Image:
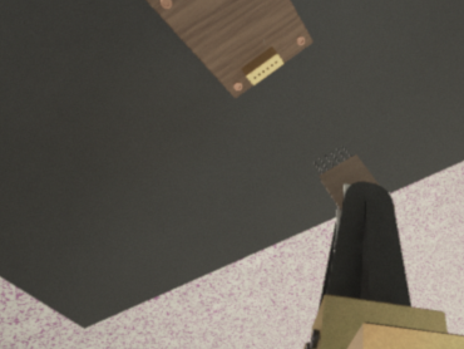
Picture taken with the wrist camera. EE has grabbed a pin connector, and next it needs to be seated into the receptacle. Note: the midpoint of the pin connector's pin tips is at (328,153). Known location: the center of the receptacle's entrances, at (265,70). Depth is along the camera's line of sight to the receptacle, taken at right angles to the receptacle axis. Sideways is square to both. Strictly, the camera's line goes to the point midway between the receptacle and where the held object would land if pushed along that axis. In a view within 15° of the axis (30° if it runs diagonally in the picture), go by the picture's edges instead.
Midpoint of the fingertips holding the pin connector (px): (363,198)
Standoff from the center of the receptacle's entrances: 68.9 mm
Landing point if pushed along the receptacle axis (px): (268,68)
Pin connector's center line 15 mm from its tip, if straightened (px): (346,178)
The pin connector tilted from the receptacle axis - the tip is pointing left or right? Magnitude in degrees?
0°
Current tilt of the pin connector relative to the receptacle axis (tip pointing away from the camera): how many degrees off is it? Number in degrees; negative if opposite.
-6
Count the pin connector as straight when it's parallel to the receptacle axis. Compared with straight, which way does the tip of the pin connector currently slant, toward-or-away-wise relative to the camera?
Toward the camera
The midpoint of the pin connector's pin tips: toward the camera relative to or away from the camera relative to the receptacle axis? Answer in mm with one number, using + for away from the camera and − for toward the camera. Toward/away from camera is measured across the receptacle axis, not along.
-0.1
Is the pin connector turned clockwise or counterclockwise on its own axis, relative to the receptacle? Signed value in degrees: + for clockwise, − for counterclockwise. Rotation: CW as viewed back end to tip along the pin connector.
11
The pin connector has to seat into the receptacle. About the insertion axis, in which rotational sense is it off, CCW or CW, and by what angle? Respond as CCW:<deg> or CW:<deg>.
CW:11
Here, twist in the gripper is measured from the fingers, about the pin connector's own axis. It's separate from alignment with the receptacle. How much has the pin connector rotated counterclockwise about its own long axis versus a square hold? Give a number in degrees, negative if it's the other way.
26
